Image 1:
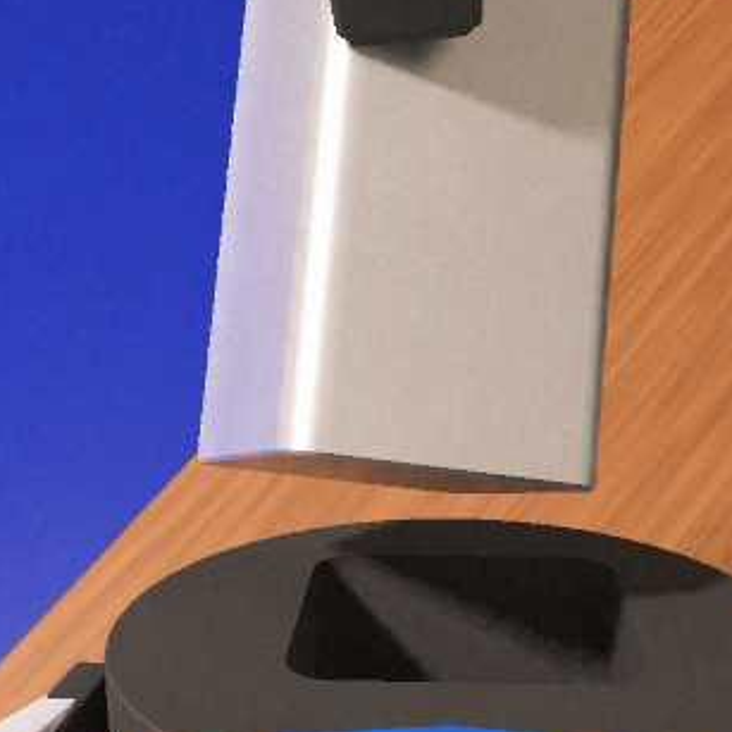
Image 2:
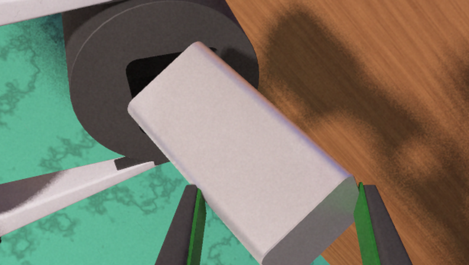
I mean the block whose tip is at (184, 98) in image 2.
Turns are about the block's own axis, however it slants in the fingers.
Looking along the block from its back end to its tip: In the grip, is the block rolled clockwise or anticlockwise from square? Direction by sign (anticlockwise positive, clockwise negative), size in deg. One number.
22

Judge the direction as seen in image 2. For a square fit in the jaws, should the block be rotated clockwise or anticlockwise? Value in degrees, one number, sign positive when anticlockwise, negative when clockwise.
-22

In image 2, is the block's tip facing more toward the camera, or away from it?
Away

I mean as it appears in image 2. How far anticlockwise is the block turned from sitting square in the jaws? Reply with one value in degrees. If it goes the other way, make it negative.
22

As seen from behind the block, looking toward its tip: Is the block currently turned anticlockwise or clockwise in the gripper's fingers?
Anticlockwise
